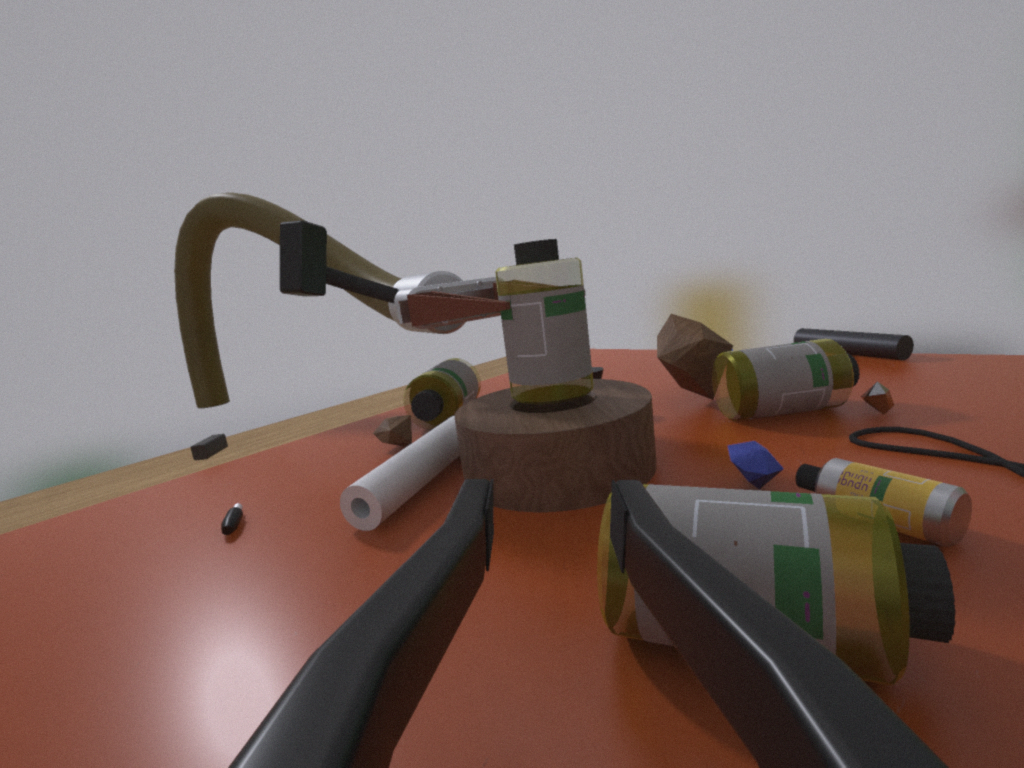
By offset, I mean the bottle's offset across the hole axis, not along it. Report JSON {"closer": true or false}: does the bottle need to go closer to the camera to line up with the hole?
{"closer": false}
